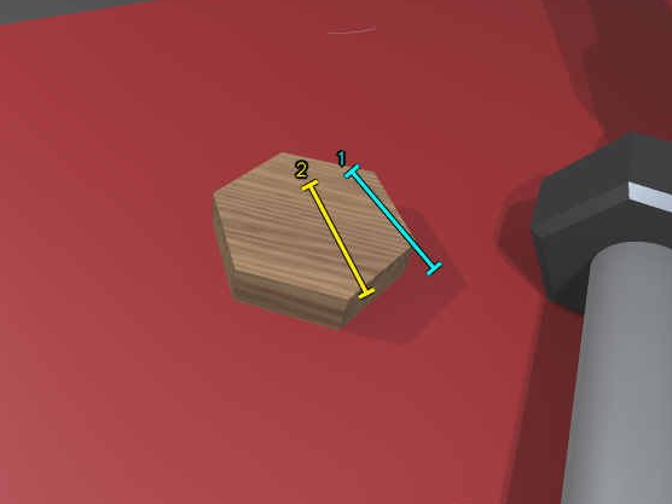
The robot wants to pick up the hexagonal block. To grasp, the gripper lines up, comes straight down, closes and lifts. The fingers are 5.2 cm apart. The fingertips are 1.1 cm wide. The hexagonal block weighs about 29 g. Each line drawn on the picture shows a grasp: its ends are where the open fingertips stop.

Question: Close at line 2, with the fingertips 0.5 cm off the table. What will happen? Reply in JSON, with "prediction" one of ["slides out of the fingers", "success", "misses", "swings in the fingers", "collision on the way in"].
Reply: {"prediction": "collision on the way in"}
